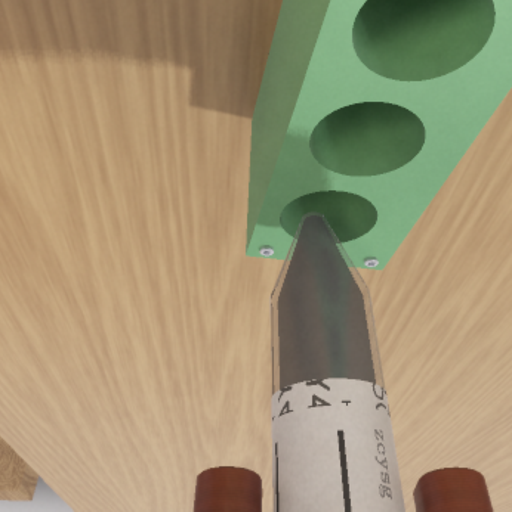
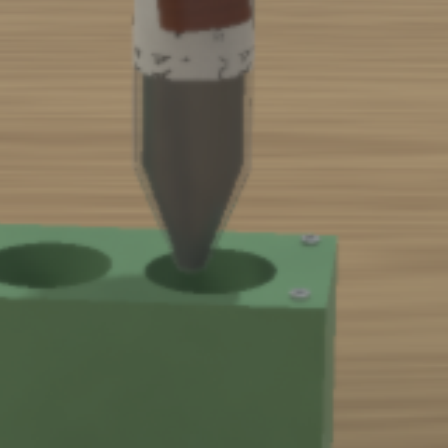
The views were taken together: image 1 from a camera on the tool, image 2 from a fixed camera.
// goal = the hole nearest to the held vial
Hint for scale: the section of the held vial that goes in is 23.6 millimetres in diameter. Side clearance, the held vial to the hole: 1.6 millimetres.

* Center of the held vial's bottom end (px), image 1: (313,218)
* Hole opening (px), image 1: (328,219)
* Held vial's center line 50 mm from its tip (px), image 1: (332,443)
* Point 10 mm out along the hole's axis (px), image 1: (331,252)
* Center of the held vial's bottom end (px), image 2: (191,268)
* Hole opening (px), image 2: (210,270)
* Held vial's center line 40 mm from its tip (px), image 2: (193,75)
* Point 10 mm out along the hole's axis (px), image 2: (211,224)
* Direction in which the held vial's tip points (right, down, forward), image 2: [-0.04, 0.97, 0.23]
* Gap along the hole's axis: 2.4 mm
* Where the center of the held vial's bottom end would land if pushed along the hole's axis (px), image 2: (191,279)
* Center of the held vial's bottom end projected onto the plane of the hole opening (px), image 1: (312,210)
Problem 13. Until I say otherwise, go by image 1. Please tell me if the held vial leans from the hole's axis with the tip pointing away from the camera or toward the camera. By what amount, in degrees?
0 degrees
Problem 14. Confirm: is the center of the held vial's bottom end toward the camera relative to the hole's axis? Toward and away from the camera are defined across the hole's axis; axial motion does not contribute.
Yes
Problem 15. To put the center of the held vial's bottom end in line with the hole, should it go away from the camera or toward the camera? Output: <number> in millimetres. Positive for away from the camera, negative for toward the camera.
4.8
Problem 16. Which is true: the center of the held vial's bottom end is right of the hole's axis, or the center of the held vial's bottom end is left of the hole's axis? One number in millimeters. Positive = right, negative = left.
-4.1
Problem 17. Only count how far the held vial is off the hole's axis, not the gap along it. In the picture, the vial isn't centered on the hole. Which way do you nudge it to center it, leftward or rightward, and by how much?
Rightward, 4.1 mm
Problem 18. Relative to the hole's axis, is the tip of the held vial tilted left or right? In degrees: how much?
Left, 1 degree
